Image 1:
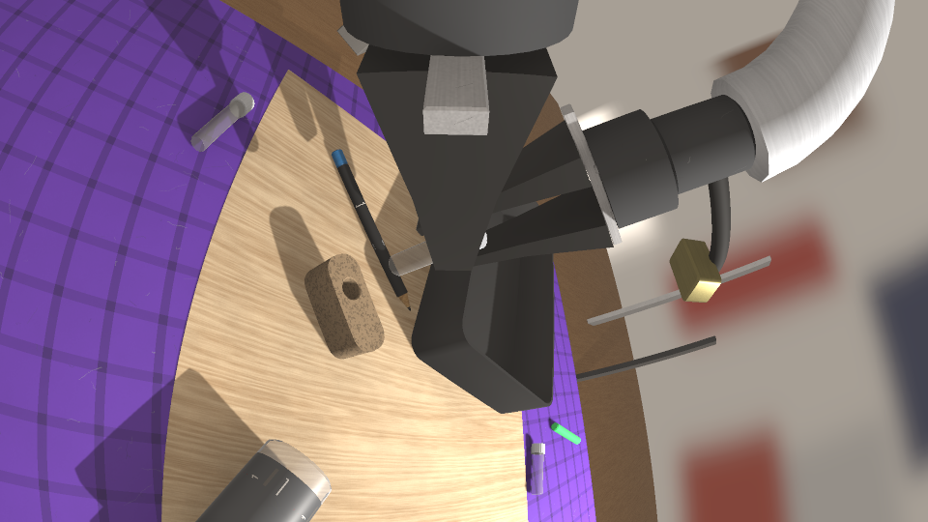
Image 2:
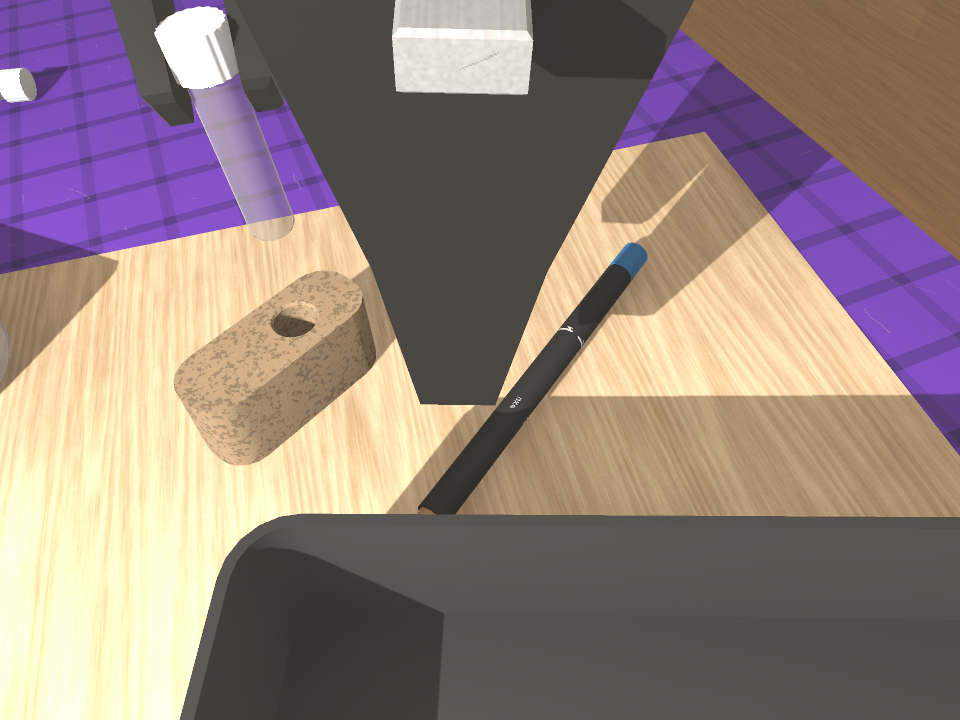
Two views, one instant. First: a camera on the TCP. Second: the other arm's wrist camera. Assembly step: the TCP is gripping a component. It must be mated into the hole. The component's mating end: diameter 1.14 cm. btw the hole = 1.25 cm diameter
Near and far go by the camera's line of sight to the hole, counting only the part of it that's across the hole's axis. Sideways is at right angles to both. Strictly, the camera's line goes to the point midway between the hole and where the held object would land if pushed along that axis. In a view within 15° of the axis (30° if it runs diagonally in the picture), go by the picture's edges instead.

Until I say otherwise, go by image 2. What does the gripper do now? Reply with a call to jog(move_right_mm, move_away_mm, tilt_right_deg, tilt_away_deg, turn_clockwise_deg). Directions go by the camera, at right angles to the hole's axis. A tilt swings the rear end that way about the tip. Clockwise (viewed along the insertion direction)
jog(-2.5, 2.3, 3, -1, 0)
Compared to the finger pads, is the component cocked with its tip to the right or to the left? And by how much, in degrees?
Right, 3.1 deg
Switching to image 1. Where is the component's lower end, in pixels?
(395, 265)
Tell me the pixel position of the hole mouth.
(351, 288)
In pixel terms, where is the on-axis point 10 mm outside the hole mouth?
(362, 283)
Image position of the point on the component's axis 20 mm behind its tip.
(423, 254)
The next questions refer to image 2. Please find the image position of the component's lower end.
(273, 227)
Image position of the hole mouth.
(294, 319)
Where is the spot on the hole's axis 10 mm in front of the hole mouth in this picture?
(286, 294)
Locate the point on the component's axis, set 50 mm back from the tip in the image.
(195, 38)
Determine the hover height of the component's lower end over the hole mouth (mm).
35.2 mm
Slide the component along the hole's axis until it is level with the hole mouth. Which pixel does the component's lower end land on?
(305, 321)
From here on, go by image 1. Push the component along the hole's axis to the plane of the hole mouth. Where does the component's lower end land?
(354, 285)
